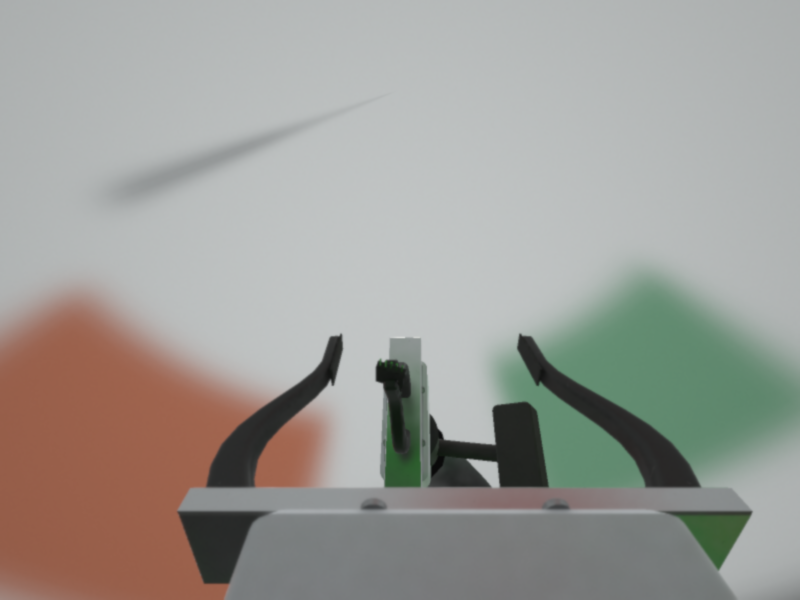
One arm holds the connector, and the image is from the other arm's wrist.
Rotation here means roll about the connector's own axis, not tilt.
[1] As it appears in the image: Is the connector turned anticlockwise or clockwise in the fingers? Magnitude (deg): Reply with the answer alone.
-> clockwise, 16 degrees
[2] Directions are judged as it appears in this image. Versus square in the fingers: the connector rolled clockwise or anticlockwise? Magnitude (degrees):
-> clockwise, 16 degrees
